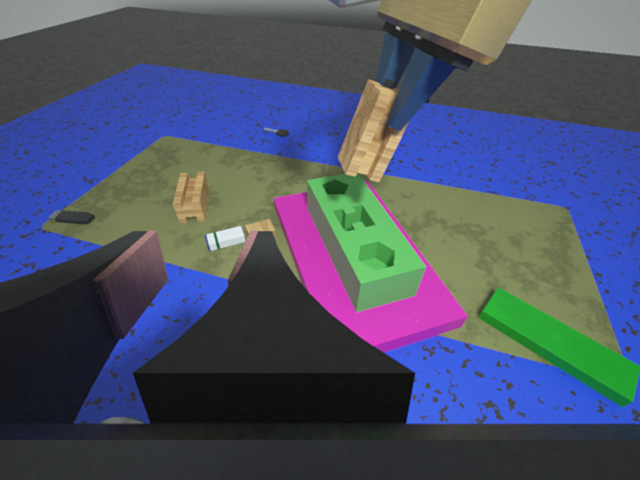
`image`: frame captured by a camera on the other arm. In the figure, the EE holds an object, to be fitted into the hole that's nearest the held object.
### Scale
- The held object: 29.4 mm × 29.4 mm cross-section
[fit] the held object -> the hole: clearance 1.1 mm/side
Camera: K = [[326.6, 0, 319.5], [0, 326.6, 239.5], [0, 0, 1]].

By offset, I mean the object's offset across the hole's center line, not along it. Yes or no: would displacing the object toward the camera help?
No
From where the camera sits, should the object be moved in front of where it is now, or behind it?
behind
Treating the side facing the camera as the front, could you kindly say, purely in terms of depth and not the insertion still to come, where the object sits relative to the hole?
In front of it
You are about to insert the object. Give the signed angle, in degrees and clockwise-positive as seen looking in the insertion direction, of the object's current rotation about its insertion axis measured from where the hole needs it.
+9°
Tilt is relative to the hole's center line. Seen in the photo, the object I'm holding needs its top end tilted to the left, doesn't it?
Yes
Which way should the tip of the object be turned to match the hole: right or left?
Right
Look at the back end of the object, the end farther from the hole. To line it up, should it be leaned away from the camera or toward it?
Toward it
